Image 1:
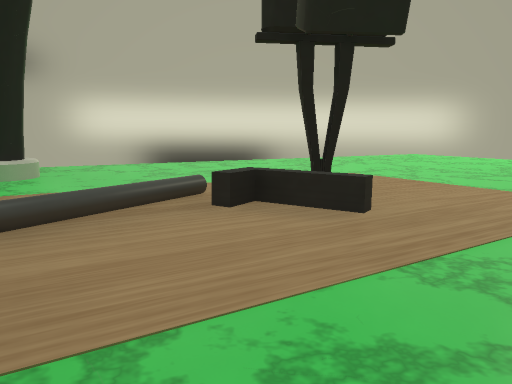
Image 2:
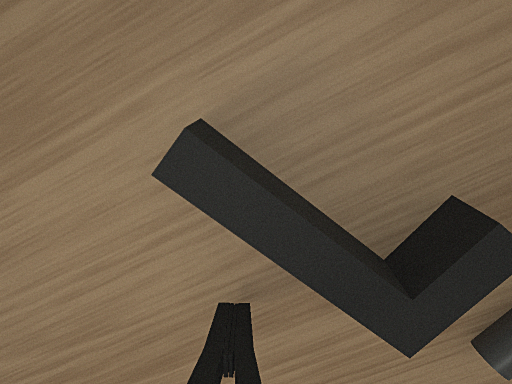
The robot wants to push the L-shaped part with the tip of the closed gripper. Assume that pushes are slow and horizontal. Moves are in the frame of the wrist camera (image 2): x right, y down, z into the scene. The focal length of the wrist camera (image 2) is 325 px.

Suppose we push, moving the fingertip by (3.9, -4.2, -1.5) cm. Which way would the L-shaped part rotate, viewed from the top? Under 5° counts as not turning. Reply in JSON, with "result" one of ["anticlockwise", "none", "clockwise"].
{"result": "clockwise"}

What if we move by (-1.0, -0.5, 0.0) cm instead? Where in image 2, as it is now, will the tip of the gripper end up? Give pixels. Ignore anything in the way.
(208, 298)

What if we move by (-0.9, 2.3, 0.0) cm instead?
(212, 370)
